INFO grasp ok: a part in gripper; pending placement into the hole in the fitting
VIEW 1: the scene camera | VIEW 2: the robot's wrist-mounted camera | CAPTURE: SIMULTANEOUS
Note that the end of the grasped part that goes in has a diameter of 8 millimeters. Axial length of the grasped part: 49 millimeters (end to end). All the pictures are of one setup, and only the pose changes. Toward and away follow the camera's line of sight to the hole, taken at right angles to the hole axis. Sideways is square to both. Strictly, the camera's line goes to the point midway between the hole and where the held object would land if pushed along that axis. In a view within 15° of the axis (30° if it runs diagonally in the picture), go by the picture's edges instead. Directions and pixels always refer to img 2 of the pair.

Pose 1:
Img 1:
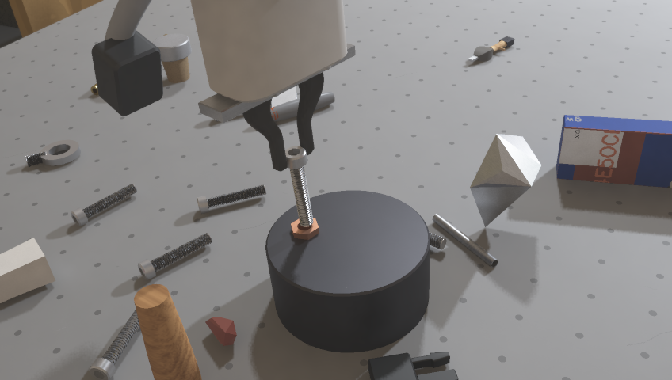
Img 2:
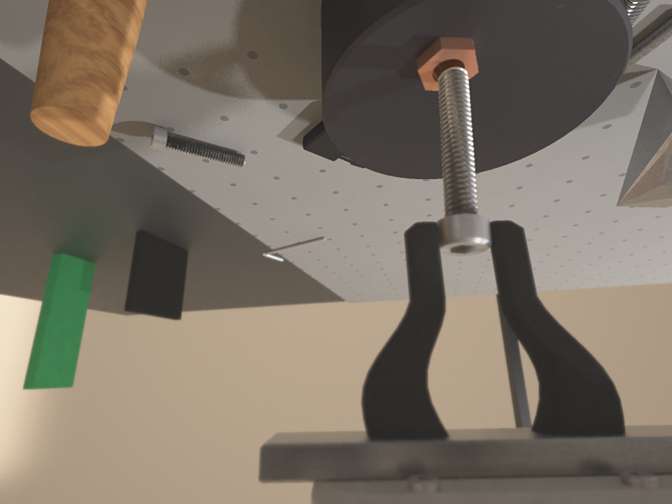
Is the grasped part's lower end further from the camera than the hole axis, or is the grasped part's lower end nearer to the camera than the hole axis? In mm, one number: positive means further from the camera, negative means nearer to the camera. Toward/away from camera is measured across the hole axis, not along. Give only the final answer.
1.0
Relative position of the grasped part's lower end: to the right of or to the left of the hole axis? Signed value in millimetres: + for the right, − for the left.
1.0

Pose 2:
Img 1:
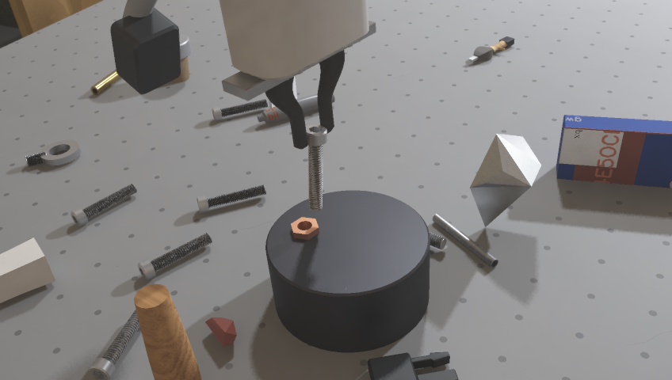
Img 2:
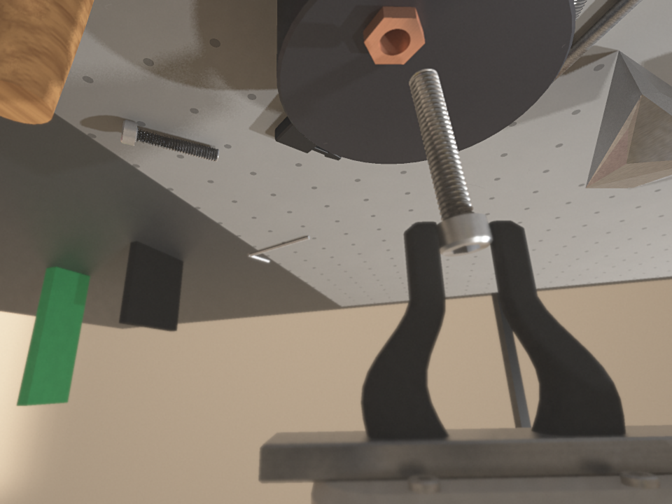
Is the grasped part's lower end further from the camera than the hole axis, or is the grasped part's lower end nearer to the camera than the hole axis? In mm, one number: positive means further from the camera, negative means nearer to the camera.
4.9
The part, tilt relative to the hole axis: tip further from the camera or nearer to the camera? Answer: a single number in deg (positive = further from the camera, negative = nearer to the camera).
-3
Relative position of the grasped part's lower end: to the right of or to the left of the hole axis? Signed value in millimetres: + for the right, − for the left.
6.2

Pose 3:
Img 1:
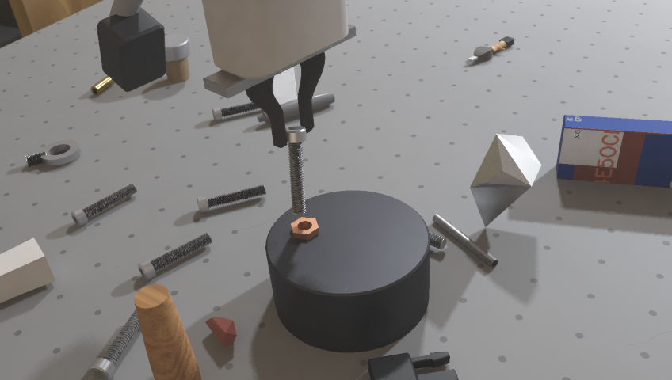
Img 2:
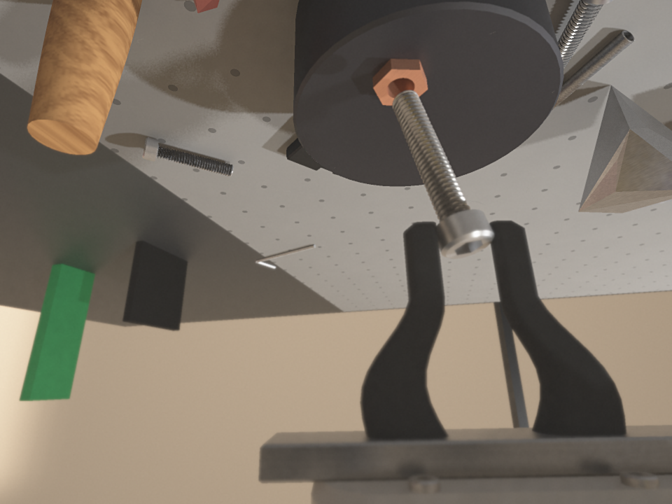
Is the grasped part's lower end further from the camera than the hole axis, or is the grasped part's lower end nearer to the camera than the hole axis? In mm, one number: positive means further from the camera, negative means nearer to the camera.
-3.5
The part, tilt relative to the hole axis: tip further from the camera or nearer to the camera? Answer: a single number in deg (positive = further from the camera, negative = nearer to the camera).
5
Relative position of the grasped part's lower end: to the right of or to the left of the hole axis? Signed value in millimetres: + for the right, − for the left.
0.9

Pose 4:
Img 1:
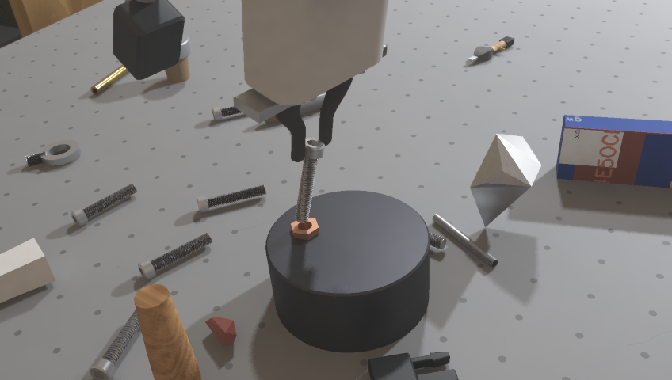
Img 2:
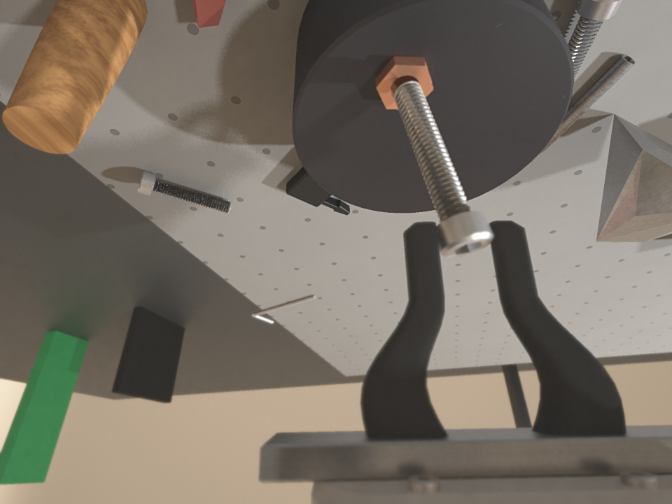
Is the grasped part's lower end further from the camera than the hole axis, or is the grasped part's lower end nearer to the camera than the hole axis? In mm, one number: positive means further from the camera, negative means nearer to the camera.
-1.9
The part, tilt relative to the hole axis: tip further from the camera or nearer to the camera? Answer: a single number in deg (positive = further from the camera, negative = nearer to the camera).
-10
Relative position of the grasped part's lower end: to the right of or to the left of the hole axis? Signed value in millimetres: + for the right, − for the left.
0.4
